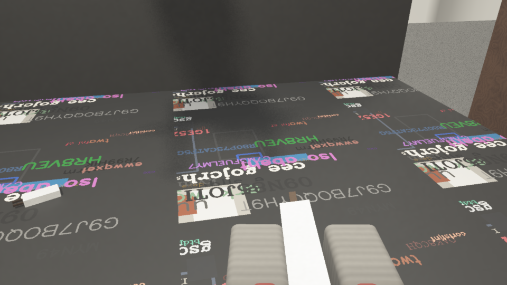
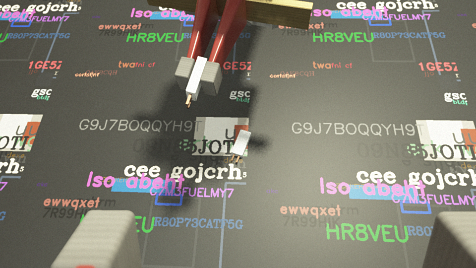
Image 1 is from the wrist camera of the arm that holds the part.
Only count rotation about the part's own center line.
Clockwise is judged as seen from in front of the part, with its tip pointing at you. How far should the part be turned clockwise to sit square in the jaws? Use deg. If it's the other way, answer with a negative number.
-8

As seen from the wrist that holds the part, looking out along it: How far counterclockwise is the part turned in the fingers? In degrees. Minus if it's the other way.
+8
